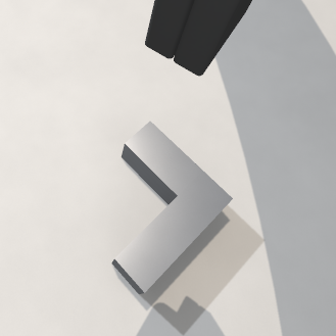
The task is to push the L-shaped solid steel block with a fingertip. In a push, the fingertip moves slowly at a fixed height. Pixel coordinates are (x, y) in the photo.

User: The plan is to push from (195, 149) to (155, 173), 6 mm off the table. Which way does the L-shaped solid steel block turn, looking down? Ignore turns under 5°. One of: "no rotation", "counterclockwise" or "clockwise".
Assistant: counterclockwise
